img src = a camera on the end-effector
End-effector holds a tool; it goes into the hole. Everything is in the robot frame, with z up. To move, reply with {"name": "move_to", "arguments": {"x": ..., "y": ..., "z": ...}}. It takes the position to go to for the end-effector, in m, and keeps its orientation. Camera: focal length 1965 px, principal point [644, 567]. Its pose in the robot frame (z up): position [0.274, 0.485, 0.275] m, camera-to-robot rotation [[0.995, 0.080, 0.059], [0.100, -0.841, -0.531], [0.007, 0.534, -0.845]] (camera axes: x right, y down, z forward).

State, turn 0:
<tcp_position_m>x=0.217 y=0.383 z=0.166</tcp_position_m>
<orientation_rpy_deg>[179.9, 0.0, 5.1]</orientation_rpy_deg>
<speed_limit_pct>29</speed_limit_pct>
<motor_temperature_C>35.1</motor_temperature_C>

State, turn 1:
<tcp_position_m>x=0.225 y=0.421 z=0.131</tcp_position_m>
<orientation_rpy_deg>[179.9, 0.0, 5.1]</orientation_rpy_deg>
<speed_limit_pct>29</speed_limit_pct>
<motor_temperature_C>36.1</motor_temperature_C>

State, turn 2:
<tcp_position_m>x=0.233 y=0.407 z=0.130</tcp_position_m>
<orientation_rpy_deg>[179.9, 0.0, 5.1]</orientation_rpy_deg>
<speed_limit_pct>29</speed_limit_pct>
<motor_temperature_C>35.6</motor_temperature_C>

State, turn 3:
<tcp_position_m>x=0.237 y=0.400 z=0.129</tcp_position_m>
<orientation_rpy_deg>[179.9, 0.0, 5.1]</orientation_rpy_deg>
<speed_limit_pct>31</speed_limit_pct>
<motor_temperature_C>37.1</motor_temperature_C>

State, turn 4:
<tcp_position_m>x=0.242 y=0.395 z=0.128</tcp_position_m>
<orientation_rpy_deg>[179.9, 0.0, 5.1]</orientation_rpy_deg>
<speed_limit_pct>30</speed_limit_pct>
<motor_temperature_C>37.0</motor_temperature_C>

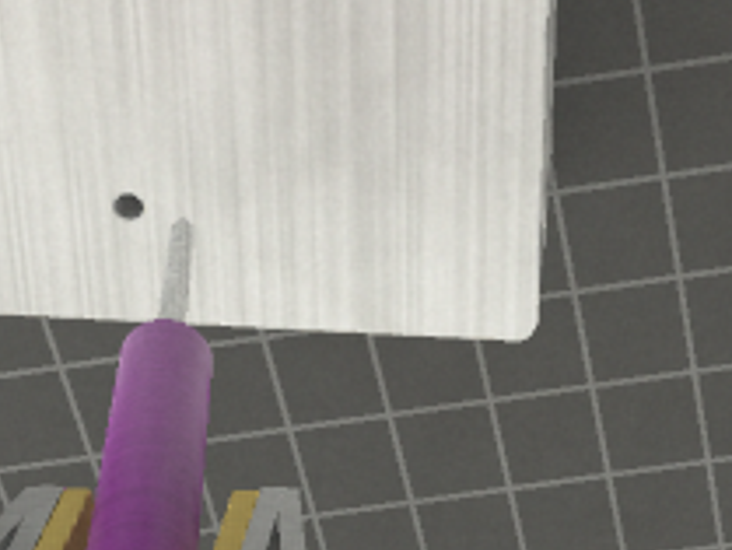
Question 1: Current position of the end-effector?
x=0.242 y=0.395 z=0.128
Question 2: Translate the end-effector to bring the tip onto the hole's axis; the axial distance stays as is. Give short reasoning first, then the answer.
Now at x=0.242 y=0.395 z=0.128
Move by x=-0.007 y=-0.001 z=0.000
x: 0.242 - 0.007 = 0.235
y: 0.395 - 0.001 = 0.394
z: 0.128 + 0.000 = 0.128
Answer: {"name": "move_to", "arguments": {"x": 0.235, "y": 0.394, "z": 0.128}}
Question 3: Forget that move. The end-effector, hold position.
{"name": "move_to", "arguments": {"x": 0.242, "y": 0.395, "z": 0.128}}
